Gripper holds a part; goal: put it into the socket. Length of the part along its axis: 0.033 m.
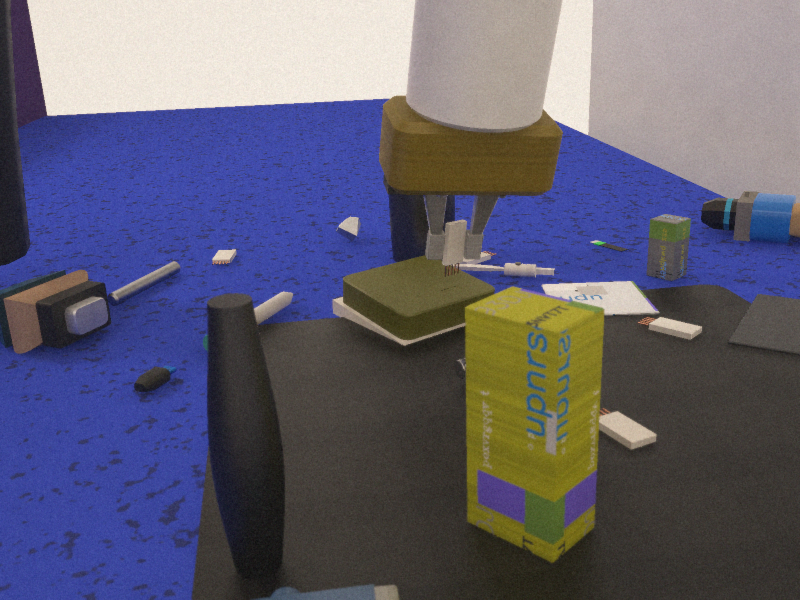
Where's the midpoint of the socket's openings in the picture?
(448, 288)

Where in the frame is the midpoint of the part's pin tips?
(451, 275)

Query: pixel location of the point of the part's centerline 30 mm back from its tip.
(455, 227)

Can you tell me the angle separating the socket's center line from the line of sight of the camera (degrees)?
66.2°

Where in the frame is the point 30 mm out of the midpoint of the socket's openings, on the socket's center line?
(450, 242)

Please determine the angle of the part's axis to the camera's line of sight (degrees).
68.7°

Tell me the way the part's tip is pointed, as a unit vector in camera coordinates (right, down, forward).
[-0.06, 0.92, 0.40]

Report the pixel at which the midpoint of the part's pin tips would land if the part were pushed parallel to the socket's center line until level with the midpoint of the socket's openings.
(450, 291)

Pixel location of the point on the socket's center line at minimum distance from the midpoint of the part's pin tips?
(449, 271)

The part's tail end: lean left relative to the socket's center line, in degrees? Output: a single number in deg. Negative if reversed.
-1.8

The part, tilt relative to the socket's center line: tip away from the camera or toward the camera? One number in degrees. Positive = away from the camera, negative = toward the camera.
-1.5

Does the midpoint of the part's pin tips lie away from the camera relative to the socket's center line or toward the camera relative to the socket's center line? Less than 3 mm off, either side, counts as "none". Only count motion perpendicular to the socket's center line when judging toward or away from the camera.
toward

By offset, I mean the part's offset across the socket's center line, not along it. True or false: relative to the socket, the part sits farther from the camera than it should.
False

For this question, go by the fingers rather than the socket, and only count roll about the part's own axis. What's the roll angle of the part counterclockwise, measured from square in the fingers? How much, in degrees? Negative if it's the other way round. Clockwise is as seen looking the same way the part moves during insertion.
28.7

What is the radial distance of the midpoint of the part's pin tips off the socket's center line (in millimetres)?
4.8 mm
